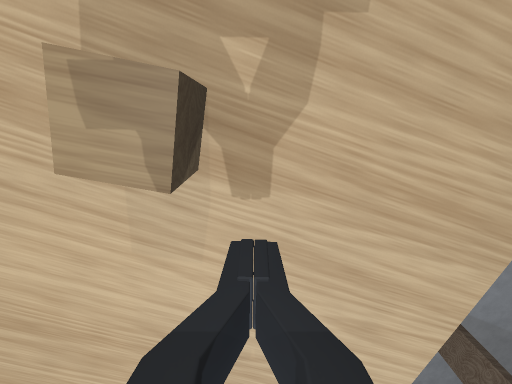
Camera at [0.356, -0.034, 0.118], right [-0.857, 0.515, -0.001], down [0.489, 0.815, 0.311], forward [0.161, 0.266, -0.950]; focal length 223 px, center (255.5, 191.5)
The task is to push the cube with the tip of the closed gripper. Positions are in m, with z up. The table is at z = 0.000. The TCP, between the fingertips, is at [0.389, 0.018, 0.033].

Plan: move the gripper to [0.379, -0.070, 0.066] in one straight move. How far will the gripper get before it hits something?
All the way

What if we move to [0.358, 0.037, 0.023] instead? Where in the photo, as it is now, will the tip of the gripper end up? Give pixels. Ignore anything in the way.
[328, 252]
